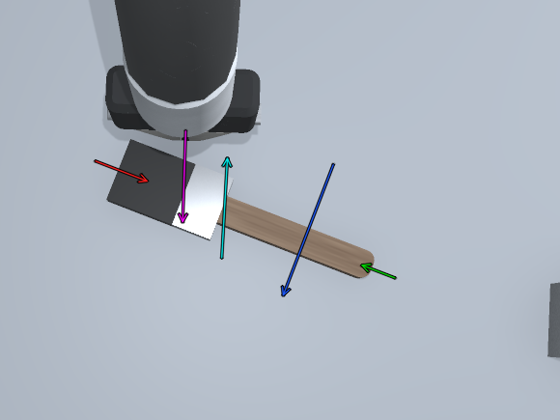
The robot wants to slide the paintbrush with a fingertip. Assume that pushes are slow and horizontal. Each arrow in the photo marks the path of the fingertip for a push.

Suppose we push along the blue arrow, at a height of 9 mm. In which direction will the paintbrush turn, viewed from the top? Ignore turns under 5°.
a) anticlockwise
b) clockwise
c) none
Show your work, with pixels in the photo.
The push goes from (333, 164) to (283, 295).
In the photo, it goes mostly down.
The center of mass is at (222, 210).
The push's line passes right of the center of mass.
Pushing down, right of the center of mass, turns it clockwise.
Answer: b
